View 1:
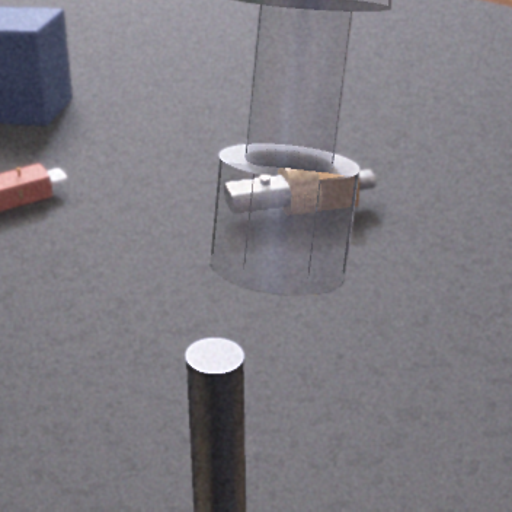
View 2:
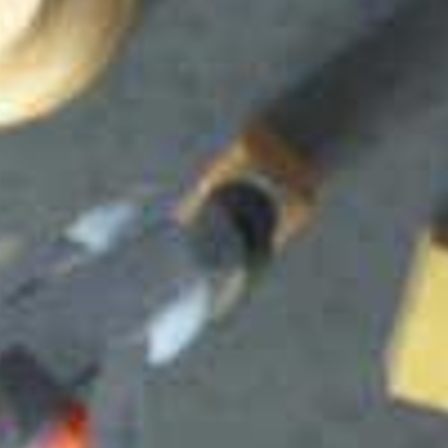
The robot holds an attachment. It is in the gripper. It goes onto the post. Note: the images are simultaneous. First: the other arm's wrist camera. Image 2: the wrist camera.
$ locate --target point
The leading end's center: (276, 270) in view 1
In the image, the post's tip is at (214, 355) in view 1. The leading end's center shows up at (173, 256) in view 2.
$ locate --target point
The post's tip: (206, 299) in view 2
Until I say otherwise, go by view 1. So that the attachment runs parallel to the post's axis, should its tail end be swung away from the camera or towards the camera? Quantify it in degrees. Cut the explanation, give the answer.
towards, 11°
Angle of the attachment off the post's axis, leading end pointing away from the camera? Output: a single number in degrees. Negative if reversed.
-11
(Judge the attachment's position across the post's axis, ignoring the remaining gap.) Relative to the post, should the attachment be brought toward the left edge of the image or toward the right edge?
It should be brought toward the left edge.
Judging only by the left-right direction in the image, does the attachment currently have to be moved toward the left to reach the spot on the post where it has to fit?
Yes
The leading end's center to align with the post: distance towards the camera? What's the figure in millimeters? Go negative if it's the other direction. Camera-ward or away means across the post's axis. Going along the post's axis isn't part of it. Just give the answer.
-3.3
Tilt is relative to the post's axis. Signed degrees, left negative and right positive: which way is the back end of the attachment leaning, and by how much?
+6°
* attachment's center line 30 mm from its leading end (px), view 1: (303, 31)
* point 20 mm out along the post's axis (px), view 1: (210, 228)
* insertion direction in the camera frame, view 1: [0.09, 0.90, 0.43]
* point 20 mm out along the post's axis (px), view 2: (190, 340)
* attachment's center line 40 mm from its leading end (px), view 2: (21, 356)
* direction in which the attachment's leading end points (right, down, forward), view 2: [0.22, -0.17, 0.96]
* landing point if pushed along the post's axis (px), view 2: (187, 230)
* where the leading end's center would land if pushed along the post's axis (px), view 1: (276, 371)
